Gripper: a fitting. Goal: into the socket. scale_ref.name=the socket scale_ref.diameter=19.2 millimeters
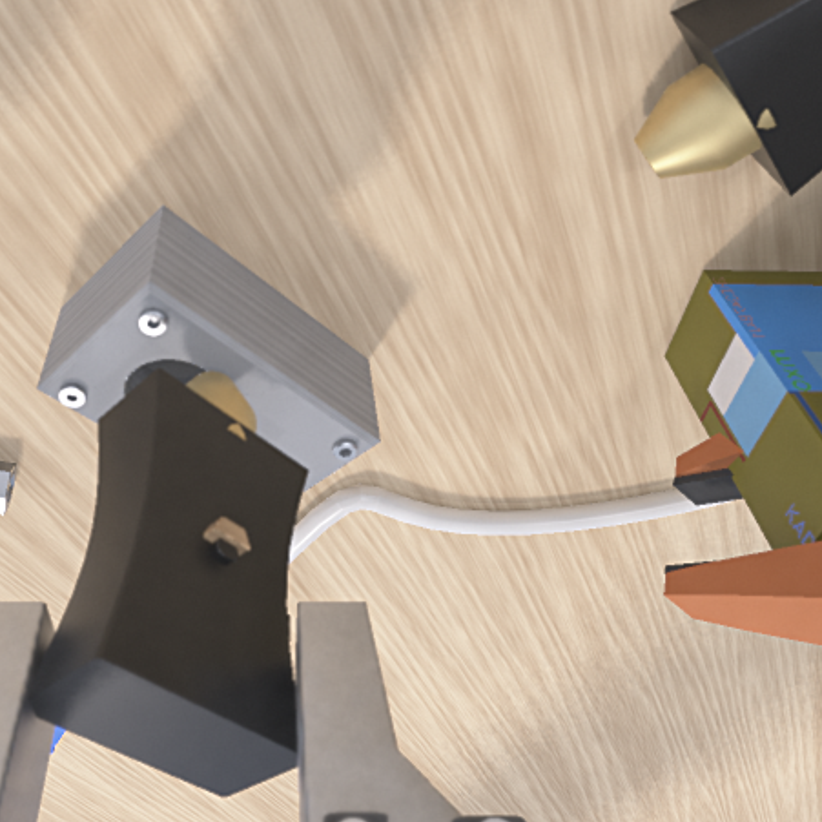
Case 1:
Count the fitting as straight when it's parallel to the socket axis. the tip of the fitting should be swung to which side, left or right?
left

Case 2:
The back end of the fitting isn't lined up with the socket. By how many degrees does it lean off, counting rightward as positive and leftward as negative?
-2°

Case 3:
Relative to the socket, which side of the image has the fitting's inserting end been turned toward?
Right

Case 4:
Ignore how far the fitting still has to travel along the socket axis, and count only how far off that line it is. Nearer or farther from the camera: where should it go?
farther

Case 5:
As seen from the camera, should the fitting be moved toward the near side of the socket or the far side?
far

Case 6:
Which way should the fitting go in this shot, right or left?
It should go left.

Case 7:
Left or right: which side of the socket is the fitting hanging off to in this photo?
right
